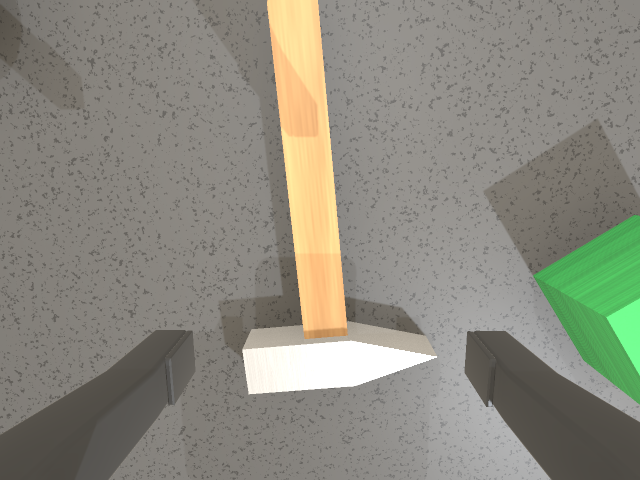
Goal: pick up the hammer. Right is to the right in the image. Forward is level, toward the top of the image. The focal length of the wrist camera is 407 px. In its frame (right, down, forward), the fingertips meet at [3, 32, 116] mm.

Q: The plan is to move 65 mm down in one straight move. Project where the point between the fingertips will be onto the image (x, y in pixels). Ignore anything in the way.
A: [328, 283]

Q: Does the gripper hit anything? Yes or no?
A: No

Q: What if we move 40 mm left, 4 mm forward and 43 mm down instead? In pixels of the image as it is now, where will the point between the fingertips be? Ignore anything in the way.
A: [226, 289]

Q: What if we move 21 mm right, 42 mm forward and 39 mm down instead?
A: [386, 192]

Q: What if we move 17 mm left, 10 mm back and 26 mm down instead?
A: [280, 343]

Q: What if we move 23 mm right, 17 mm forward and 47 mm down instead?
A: [387, 255]
